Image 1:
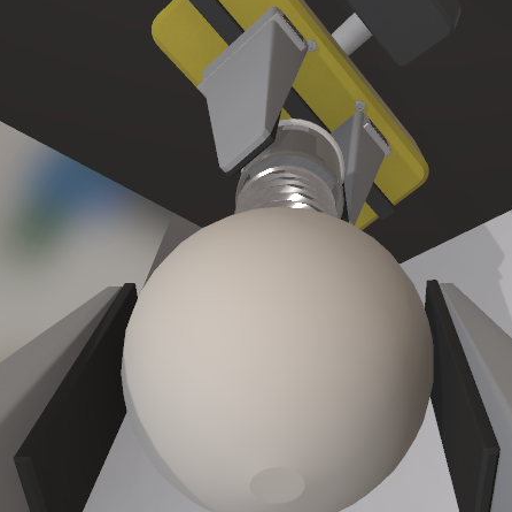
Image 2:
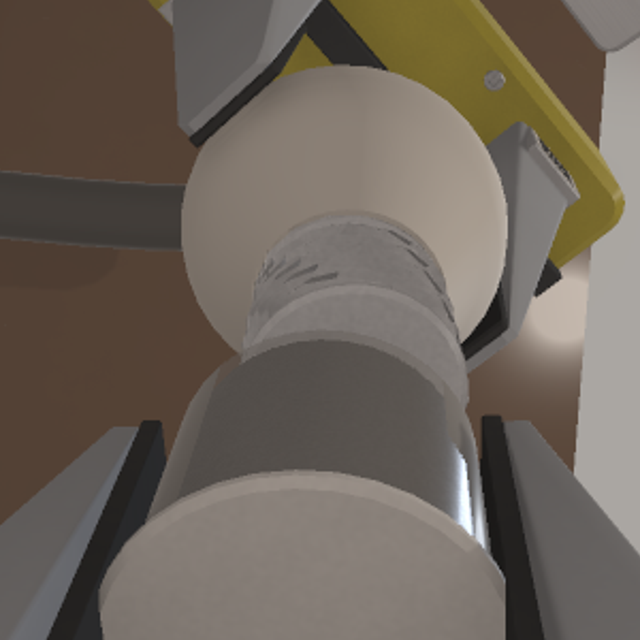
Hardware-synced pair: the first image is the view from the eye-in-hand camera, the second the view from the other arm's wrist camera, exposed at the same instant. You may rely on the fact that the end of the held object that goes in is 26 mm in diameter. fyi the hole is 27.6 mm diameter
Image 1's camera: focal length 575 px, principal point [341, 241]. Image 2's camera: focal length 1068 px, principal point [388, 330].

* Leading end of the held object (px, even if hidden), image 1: [287, 209]
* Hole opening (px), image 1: [289, 203]
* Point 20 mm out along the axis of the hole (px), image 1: [286, 234]
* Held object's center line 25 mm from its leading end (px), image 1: [285, 260]
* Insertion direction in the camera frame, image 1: [-0.04, -0.44, 0.90]
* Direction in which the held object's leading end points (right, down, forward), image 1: [-0.07, -0.49, 0.87]
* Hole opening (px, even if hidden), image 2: [327, 464]
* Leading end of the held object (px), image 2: [354, 393]
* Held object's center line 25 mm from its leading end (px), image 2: [349, 307]
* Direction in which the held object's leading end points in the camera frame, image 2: [0.05, 0.40, -0.92]
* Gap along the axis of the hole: 11.5 mm
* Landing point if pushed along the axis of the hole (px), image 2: [350, 447]
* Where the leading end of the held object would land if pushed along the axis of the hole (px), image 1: [289, 193]

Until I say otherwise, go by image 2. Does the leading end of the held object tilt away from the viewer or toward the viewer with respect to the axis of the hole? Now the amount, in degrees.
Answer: 1° toward

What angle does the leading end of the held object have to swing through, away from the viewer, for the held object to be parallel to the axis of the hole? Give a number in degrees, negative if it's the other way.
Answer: +1

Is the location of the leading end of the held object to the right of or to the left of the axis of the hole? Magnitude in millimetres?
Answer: 2.2 mm right

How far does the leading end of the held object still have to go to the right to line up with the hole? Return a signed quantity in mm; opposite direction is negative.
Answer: -2.2

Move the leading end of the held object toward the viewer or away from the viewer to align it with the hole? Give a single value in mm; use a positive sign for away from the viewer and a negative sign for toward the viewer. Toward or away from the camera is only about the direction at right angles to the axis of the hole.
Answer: +2.2

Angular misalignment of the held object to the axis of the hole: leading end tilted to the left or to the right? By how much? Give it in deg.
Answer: 3° right

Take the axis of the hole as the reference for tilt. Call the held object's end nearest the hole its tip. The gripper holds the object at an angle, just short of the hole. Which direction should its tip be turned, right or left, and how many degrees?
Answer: Left, 3 degrees
